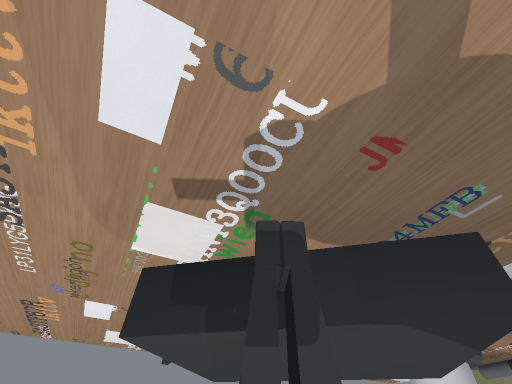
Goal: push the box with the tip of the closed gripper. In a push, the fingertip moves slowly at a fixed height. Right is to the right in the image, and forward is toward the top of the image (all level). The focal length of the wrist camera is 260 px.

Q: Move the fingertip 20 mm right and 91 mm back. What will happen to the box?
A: It slides along with almost no turn.
